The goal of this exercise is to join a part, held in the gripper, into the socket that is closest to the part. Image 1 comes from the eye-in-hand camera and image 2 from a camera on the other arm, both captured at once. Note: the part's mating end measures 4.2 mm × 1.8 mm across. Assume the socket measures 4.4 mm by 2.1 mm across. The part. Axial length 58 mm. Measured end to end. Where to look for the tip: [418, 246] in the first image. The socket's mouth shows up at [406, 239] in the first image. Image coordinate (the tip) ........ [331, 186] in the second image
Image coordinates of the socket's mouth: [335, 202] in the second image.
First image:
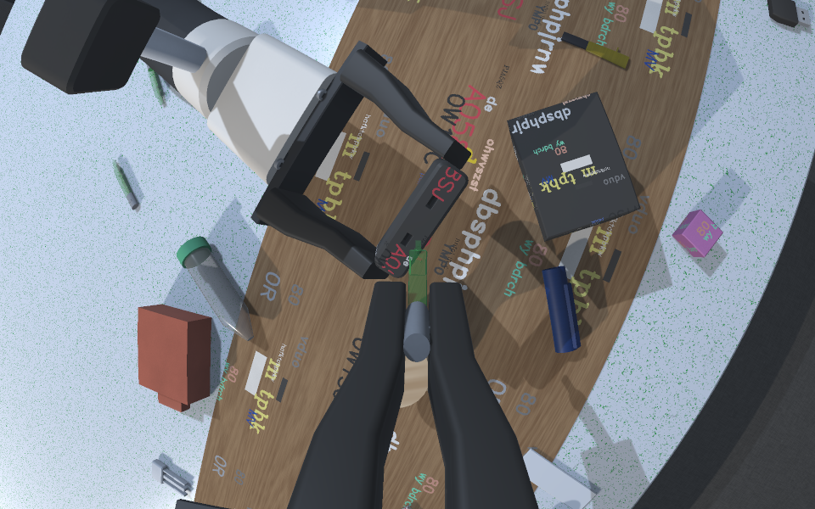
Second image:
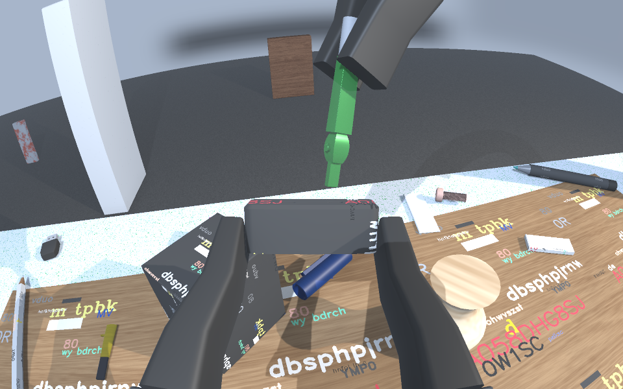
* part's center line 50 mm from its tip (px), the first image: [417, 328]
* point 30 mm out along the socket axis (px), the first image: [409, 266]
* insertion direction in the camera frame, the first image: [-0.03, -0.28, 0.96]
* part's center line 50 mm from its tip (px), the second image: [350, 40]
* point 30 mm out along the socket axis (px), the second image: [335, 109]
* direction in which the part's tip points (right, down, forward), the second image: [-0.13, 0.98, 0.15]
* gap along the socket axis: 5 mm
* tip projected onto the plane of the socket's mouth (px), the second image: [331, 200]
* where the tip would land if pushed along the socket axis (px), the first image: [417, 242]

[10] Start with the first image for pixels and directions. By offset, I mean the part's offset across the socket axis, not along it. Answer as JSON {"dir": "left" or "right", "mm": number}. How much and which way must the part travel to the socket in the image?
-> {"dir": "left", "mm": 4}

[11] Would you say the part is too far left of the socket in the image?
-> No

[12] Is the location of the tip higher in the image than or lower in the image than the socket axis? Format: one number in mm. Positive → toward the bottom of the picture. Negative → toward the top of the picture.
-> 1

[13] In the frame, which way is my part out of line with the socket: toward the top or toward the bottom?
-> bottom

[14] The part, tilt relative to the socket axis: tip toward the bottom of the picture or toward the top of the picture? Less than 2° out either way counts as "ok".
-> up

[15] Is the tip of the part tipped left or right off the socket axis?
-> right

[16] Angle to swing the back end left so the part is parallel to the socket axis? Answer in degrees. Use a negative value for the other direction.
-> -3

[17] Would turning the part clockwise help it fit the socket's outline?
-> Yes.
